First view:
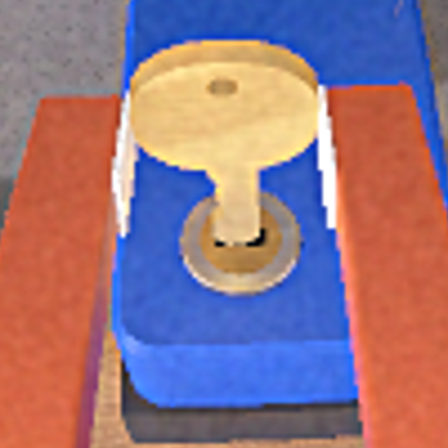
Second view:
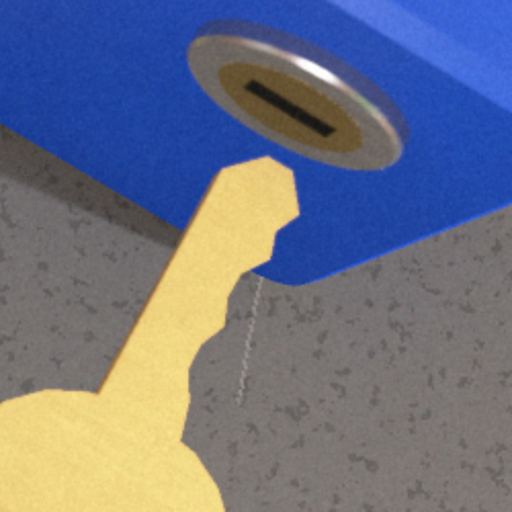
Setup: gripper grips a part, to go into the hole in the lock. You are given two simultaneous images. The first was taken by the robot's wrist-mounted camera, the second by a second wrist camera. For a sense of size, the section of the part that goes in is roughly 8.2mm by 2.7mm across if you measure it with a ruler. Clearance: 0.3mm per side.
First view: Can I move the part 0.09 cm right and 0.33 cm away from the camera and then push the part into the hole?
Yes. It's already straight, so go ahead.
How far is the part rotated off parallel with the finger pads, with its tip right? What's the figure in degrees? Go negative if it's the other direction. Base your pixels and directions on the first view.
0
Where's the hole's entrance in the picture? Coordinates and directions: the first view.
(240, 237)
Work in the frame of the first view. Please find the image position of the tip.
(235, 238)
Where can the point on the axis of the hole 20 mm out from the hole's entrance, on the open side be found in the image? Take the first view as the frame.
(236, 179)
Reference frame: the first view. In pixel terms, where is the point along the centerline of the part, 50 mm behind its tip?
(220, 52)
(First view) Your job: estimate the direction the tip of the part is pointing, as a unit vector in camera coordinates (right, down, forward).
[0.03, 0.67, 0.75]
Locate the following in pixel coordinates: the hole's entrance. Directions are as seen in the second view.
(289, 108)
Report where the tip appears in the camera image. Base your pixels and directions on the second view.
(275, 166)
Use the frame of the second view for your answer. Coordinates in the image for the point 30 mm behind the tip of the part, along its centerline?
(109, 474)
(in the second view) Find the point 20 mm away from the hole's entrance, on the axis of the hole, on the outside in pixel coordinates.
(184, 302)
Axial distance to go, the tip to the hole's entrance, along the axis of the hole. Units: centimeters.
0.65 cm
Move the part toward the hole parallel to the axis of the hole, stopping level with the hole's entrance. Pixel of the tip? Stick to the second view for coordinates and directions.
(309, 104)
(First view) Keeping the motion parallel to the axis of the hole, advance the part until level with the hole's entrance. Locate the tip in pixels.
(236, 255)
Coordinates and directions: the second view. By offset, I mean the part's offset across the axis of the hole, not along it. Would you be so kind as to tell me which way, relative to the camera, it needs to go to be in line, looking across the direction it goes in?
Away from the camera
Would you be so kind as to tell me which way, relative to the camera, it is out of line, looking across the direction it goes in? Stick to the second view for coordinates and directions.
Toward the camera
